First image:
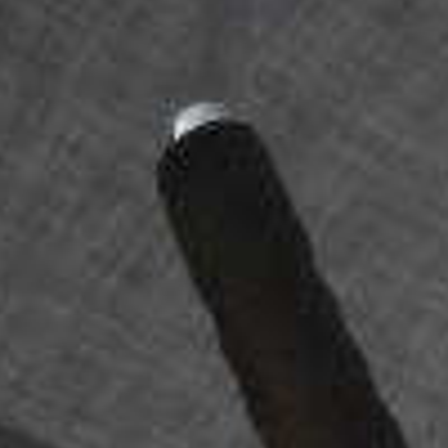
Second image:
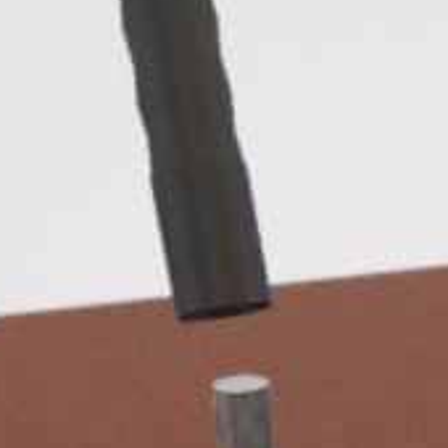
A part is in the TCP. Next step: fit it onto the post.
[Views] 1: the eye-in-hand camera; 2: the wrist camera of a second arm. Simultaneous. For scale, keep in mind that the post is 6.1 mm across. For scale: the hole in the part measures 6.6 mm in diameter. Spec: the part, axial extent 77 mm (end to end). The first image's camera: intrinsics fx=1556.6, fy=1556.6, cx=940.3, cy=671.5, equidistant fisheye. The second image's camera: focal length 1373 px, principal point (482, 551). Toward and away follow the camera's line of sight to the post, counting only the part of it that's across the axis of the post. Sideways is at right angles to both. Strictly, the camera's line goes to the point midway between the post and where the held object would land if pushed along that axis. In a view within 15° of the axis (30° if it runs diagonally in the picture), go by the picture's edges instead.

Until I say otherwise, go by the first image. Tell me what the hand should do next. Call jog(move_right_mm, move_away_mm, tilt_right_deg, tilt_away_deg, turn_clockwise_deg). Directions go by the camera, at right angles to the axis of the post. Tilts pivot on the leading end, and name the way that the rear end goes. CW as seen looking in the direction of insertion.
jog(-1.1, 0.6, -20, -3, 0)
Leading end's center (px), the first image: (211, 167)
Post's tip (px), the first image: (206, 131)
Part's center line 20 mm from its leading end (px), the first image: (270, 306)
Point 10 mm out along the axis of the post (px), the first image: (195, 184)
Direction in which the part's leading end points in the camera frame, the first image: [-0.53, -0.75, 0.39]
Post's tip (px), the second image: (240, 383)
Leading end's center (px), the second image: (225, 313)
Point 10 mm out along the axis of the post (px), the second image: (233, 293)
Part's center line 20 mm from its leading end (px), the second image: (189, 124)
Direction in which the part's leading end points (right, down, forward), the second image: [0.17, 0.98, 0.10]
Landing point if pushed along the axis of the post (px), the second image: (230, 382)
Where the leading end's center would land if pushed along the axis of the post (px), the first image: (219, 128)
